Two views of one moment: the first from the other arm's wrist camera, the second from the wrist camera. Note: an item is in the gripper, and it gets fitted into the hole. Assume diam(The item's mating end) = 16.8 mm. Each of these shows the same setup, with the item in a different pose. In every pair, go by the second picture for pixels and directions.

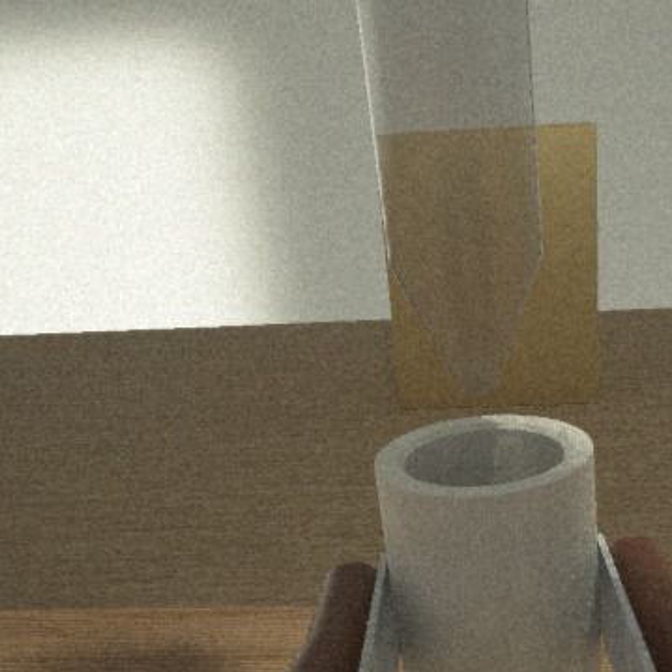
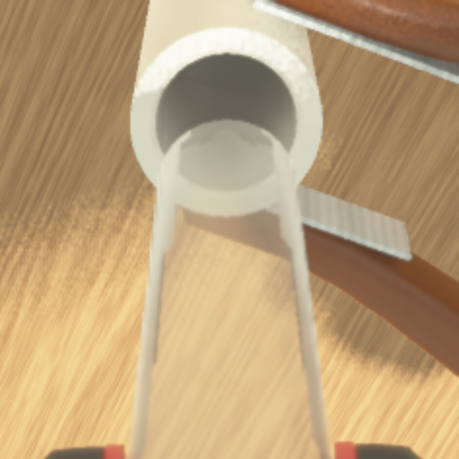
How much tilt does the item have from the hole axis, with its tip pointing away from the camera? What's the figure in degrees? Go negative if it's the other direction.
0

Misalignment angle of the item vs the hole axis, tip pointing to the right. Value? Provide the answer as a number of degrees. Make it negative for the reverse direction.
0

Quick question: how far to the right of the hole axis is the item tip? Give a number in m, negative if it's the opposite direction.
0.0000

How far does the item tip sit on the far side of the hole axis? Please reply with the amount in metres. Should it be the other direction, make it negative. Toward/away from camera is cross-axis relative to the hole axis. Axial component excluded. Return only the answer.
0.0000
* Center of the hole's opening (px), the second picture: (226, 125)

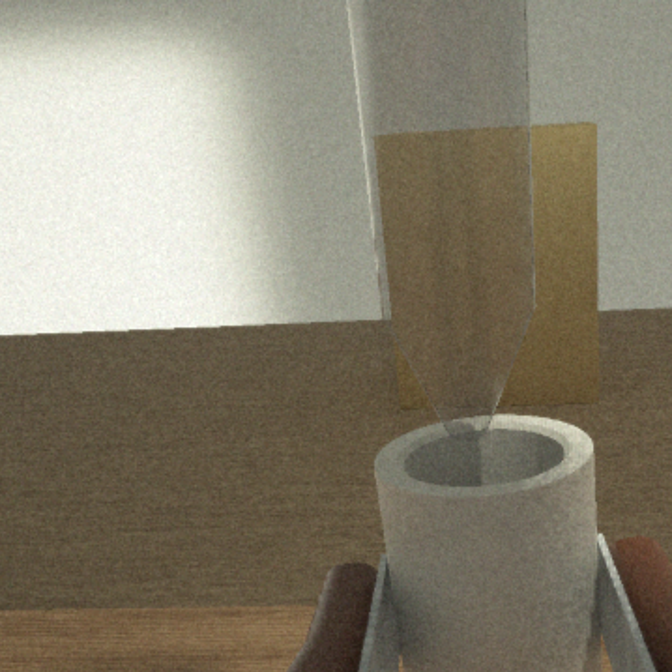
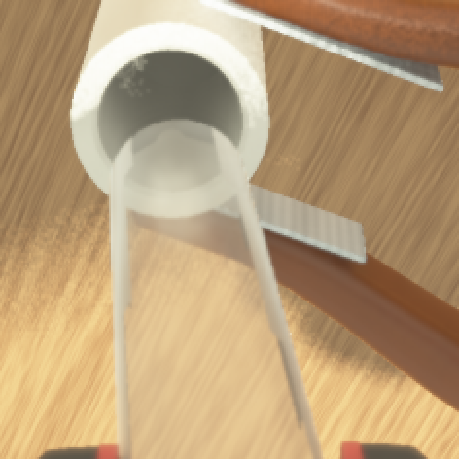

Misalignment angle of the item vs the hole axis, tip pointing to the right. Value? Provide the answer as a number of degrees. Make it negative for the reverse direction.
-5

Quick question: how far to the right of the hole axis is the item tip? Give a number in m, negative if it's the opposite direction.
0.0005

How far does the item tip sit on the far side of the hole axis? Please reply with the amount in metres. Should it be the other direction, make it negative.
0.0018
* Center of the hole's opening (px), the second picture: (170, 124)

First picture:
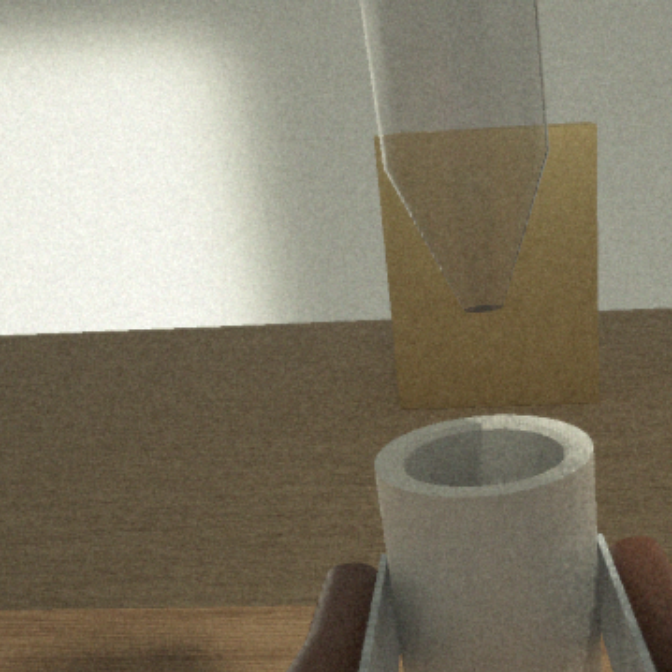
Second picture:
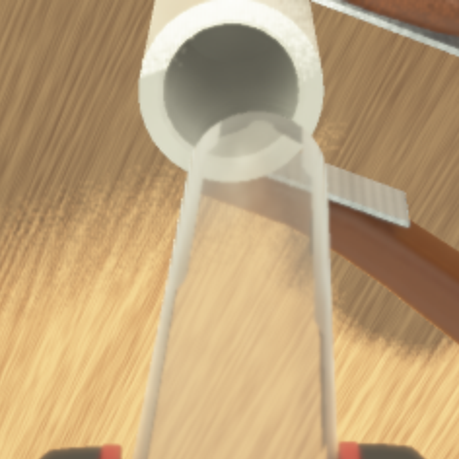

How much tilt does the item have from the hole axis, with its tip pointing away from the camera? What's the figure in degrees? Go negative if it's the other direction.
-1

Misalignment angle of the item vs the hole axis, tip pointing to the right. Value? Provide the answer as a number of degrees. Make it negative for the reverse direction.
2

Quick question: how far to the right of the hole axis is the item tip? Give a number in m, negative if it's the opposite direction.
0.0039
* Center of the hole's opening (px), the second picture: (230, 93)

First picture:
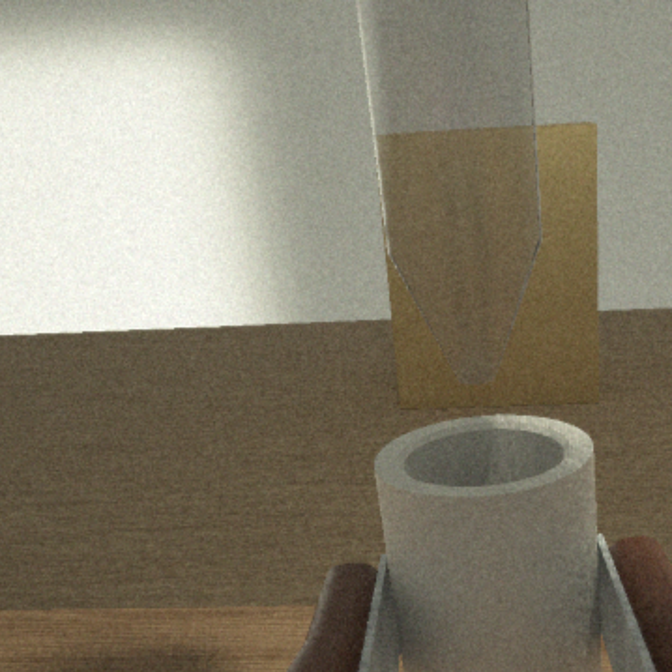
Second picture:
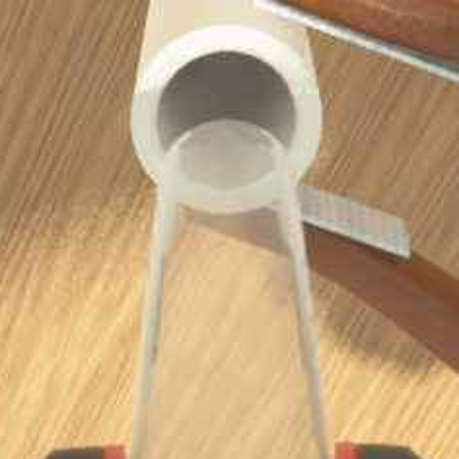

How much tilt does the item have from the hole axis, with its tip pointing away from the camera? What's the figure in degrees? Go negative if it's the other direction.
0

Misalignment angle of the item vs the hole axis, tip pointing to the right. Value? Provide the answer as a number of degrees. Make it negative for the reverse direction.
0

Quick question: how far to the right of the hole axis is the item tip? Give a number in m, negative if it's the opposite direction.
0.0000

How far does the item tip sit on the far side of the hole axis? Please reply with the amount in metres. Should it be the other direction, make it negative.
0.0000
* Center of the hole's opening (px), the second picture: (226, 123)

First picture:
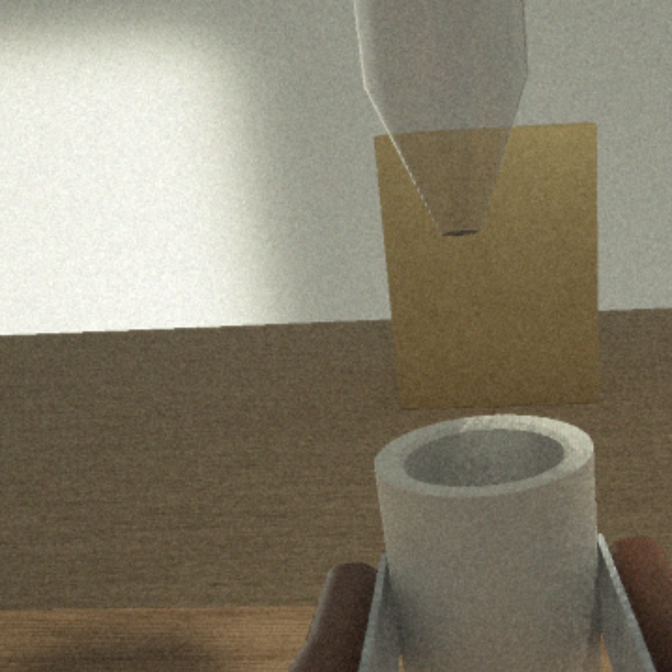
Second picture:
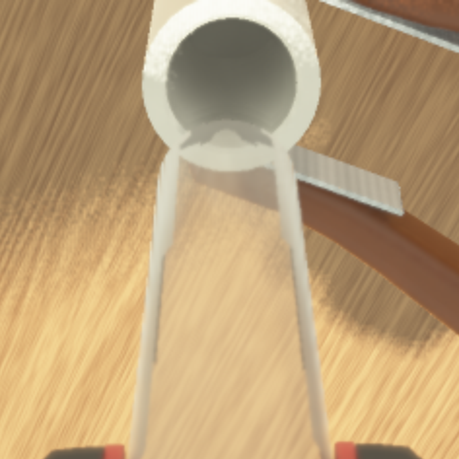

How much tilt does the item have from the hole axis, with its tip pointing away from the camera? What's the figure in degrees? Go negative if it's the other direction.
0

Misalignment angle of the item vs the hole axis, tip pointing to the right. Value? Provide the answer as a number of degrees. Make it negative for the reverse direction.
0

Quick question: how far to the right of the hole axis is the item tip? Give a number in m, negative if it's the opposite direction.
-0.0008

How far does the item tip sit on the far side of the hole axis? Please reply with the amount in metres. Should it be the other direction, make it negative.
0.0001
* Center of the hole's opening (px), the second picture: (231, 86)
